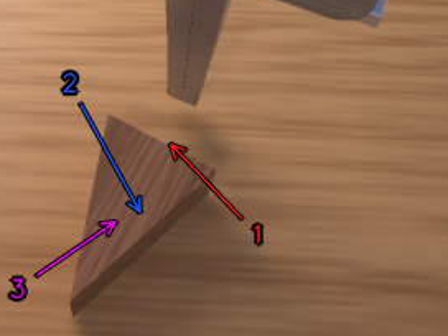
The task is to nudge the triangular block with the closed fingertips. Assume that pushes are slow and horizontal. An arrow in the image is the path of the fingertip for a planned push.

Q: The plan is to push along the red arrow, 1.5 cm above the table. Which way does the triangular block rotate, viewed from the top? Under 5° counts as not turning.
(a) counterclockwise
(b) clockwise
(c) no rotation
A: a
